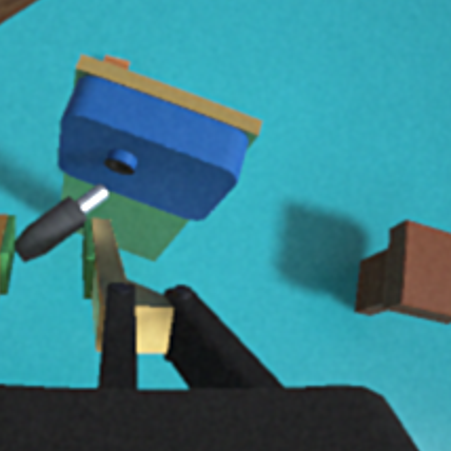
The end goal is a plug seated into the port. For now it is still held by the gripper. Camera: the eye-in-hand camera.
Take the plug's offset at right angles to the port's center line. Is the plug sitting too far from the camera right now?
Yes
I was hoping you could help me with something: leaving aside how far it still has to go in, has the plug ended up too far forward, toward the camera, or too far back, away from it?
back
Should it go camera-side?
Yes.
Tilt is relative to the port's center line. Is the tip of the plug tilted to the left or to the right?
The tip is tilted to the right.
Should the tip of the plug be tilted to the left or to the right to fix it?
The tip should be tilted to the left.
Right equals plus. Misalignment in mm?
-2 mm
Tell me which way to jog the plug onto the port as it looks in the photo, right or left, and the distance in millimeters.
Right, 2 millimeters
